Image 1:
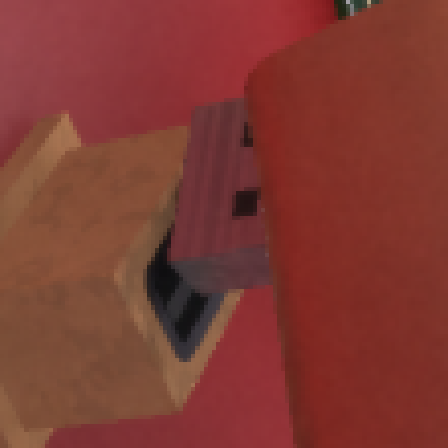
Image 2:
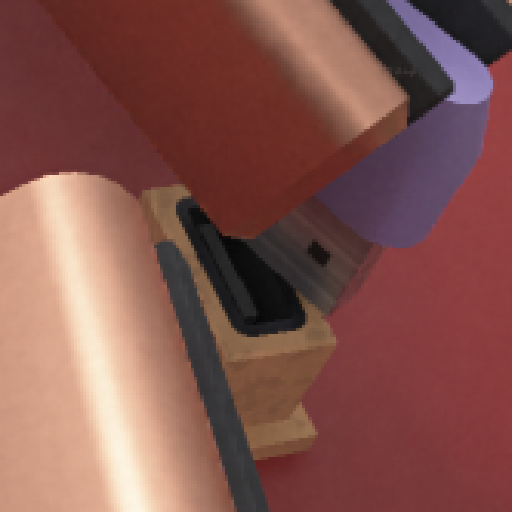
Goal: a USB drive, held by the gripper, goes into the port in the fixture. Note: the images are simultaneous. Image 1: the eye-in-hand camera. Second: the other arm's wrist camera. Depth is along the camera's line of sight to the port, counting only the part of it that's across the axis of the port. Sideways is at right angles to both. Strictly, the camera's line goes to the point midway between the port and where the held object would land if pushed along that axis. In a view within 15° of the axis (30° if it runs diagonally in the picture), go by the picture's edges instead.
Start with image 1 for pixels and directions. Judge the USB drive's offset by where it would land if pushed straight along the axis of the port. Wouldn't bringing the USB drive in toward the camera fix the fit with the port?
No

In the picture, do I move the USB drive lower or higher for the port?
Move it lower in the picture.

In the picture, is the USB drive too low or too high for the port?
It's too high in the picture.

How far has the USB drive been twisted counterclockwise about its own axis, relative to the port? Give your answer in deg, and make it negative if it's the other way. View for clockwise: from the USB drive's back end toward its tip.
24.7

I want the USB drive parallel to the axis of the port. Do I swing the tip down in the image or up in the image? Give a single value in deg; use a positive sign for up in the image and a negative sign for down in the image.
0.0

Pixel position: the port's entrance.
(200, 258)

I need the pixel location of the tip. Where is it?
(195, 199)

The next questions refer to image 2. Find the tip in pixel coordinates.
(288, 257)

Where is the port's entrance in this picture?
(239, 262)

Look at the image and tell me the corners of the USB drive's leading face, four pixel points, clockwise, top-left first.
(219, 222), (252, 199), (358, 293), (326, 319)

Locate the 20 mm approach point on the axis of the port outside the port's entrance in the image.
(320, 120)

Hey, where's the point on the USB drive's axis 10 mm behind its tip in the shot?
(328, 189)

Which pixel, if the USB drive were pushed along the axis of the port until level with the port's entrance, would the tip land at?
(284, 265)

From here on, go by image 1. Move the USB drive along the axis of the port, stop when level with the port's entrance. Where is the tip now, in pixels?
(181, 201)

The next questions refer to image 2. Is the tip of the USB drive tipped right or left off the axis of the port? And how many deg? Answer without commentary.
0.0°
